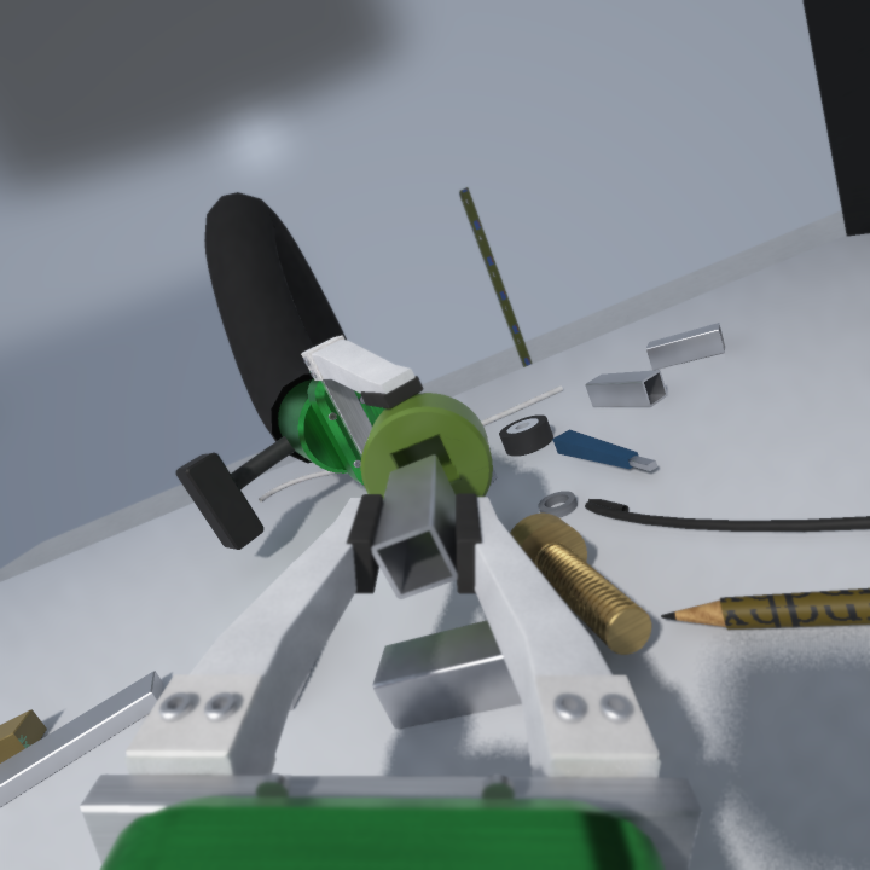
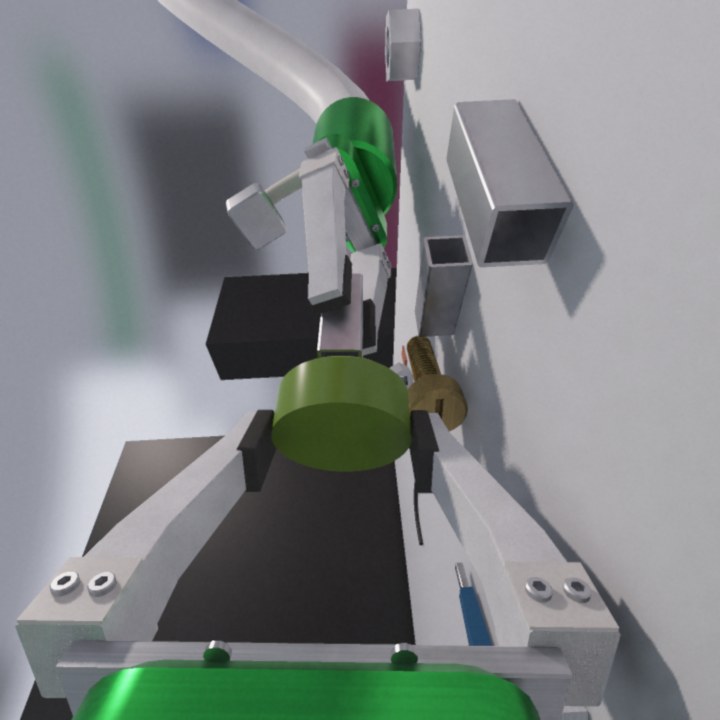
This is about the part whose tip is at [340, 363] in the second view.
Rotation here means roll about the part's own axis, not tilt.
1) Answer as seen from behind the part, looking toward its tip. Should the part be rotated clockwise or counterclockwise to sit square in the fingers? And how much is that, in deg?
clockwise, 23°
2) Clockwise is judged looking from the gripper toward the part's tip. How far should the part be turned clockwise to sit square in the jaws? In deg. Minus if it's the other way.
+23
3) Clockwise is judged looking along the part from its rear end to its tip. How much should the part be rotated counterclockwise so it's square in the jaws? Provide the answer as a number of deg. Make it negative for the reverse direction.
-23
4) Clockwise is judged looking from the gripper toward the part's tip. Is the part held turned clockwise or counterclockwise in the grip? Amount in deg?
counterclockwise, 23°
